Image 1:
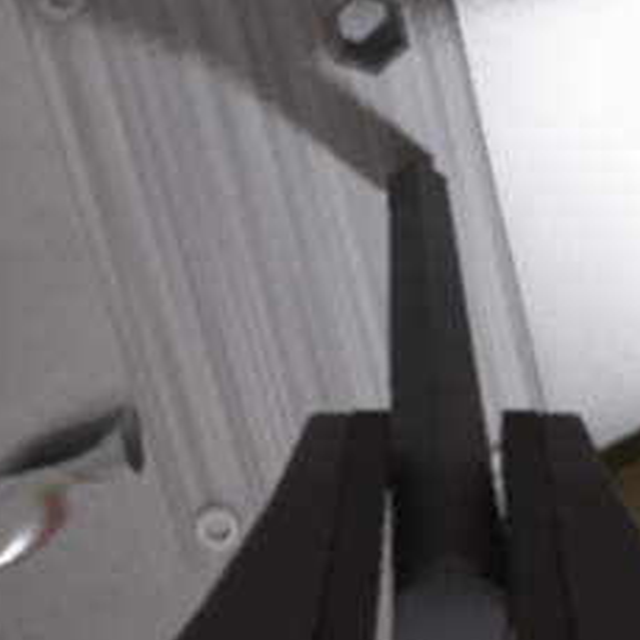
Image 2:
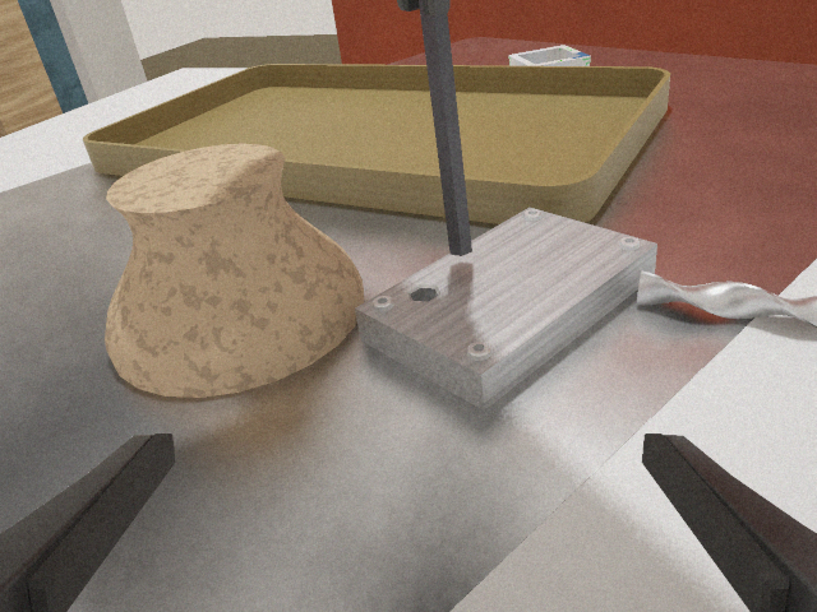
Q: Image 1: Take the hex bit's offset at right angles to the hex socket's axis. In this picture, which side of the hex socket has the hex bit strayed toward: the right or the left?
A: It has strayed toward the right.

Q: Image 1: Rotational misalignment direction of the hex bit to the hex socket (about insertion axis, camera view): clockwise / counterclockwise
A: clockwise

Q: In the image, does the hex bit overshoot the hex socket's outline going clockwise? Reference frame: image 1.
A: Yes.

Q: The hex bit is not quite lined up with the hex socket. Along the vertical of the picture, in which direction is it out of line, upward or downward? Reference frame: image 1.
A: Downward

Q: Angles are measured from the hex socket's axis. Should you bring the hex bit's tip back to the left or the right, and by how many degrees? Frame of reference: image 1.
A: The right, 2°

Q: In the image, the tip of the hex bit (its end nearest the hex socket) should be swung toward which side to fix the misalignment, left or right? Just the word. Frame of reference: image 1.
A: right
